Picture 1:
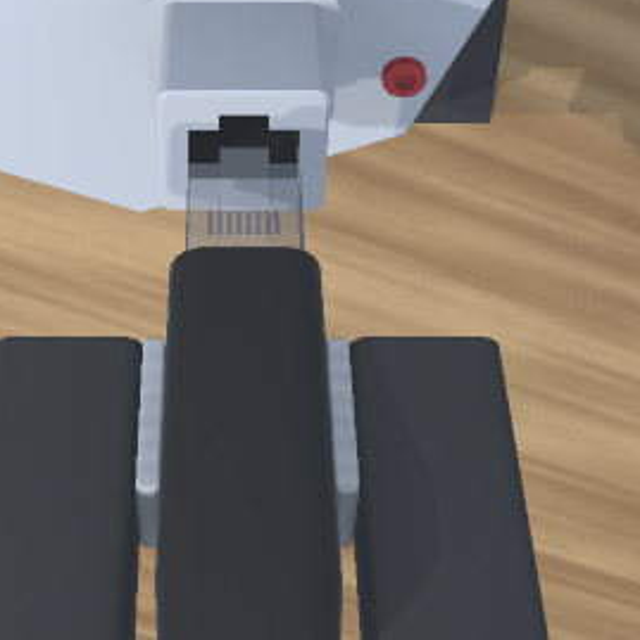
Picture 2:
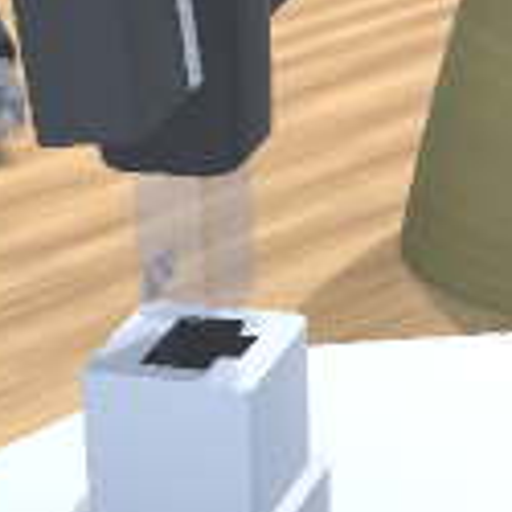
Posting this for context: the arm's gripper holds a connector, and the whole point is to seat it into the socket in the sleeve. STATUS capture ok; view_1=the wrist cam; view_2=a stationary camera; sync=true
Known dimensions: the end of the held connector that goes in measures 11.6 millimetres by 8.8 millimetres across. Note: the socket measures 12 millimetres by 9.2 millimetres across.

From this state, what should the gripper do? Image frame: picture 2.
It's lined up and straight, so push it straight in.
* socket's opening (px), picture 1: [243, 155]
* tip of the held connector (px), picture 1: [243, 185]
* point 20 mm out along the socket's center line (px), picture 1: [245, 295]
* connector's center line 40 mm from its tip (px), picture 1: [247, 524]
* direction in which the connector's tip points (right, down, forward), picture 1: [0.00, -0.59, 0.81]
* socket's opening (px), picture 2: [194, 342]
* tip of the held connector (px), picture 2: [193, 296]
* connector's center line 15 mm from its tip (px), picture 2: [187, 149]
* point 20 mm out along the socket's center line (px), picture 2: [185, 147]
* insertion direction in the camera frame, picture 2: [0.10, 0.86, 0.51]
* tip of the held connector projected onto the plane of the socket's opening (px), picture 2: [195, 342]
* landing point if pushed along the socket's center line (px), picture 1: [243, 154]
